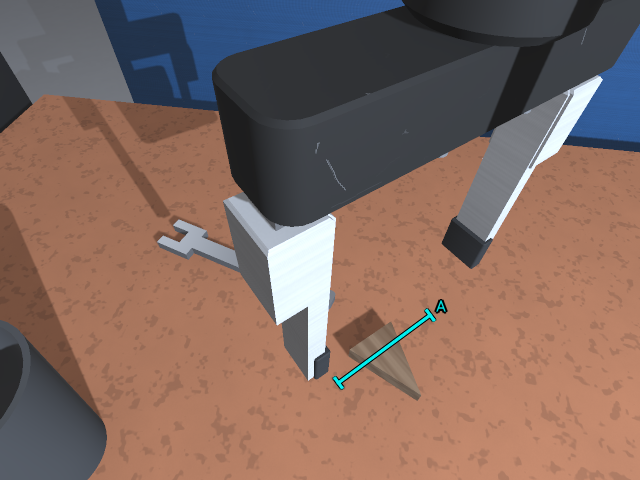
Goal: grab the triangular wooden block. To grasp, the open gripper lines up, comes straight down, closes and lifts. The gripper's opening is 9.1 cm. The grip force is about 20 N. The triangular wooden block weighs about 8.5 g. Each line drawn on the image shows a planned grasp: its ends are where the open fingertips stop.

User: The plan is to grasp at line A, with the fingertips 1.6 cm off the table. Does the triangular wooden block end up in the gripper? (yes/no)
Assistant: no

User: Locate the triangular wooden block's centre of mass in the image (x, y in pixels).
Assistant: (385, 357)
